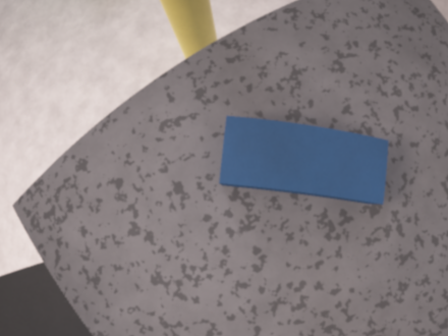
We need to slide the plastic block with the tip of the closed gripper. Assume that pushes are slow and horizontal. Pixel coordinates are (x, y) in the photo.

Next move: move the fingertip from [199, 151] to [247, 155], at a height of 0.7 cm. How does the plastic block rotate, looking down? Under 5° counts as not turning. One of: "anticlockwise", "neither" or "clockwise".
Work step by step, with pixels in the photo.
In the photo, it goes mostly right.
The center of mass is at [304, 161].
The push's line passes through the center of mass.
Pushing right, through the center of mass, slides it with almost no turn.
Answer: neither
